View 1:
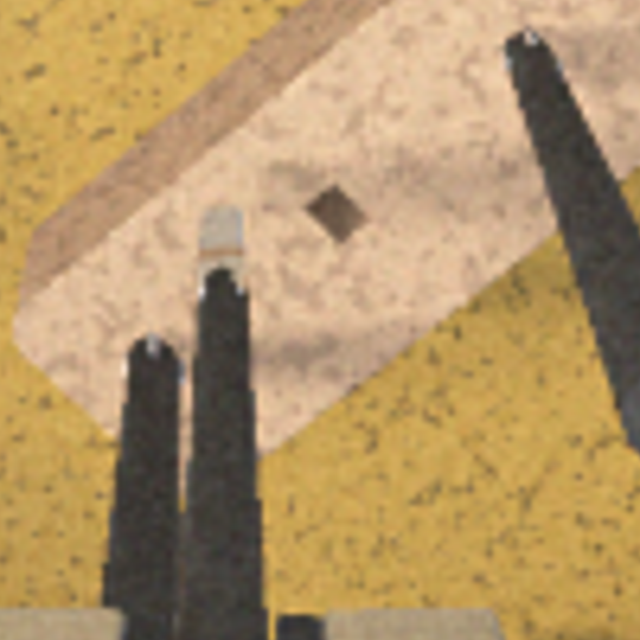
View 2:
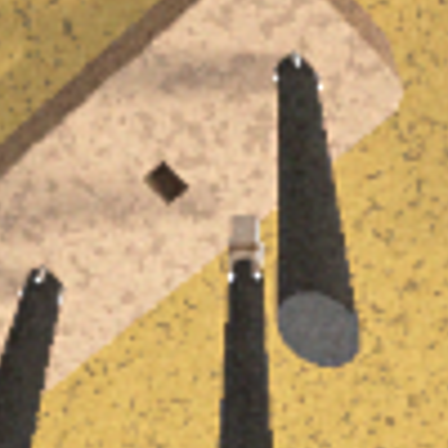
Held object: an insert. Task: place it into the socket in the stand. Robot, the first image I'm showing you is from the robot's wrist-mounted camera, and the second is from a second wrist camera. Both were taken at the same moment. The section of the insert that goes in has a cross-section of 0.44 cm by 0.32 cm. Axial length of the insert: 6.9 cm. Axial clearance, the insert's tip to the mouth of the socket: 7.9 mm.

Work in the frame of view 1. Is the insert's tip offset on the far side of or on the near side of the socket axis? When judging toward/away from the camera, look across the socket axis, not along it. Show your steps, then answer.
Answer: View 1: tip at [223, 230], socket at [336, 214]
View 2: tip at [245, 230], socket at [166, 183]
Let g be the gap along the axis, d the offset away from view 1's camera, and s the offset to the right in view 1
s ≈ -9.5 mm
In view 1 it looks 0.1 mm out along the axis: 0.43 g + 0.9 d + 0.06 s = 0.1
In view 2 it looks 4.2 mm out along the axis: 0.43 g - 0.88 d + 0.2 s = 4.2
Solving: g = 7.9 mm, d = -3.1 mm
=> near side
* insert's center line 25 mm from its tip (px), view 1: [223, 387]
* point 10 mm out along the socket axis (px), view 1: [343, 267]
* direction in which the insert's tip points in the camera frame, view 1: [-0.01, -0.39, 0.92]
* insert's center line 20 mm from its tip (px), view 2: [245, 318]
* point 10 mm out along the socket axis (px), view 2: [161, 220]
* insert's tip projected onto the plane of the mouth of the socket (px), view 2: [246, 201]
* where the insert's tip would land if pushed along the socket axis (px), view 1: [223, 189]

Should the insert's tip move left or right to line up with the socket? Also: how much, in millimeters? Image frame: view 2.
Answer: 9.9 mm left

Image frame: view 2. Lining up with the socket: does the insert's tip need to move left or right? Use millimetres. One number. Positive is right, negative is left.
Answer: -9.9
